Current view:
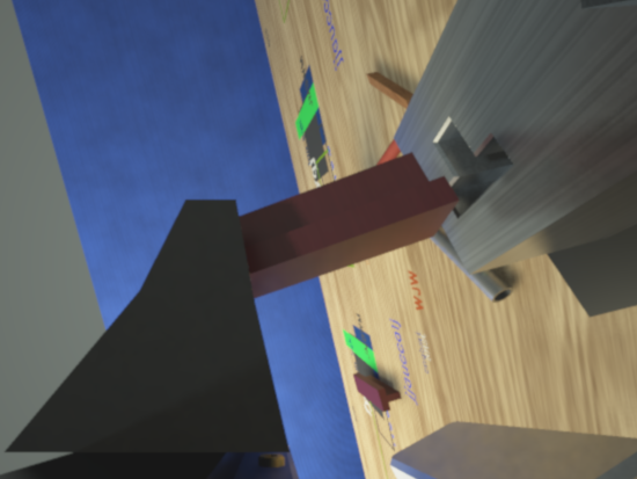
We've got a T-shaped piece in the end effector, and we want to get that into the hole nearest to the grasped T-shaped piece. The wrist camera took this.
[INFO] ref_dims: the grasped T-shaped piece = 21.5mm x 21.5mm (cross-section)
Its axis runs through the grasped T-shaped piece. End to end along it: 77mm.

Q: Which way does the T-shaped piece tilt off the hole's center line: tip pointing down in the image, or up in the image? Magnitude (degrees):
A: Up, 7°
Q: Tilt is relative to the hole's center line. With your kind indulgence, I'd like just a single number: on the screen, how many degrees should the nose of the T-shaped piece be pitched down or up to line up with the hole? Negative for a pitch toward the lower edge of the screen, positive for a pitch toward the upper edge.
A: -7°
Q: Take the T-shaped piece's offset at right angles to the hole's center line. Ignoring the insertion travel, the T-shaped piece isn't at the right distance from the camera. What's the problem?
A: It's too close to the camera.
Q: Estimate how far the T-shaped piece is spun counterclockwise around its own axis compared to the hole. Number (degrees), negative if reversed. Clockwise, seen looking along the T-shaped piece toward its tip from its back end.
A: -1
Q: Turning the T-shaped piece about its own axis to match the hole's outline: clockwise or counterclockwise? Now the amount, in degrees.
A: Counterclockwise, 1°
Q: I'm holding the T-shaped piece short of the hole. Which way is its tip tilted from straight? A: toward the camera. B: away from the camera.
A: A
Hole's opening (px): (460, 161)
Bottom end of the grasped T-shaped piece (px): (426, 188)
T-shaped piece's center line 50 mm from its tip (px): (259, 248)
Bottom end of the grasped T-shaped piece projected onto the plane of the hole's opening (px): (468, 178)
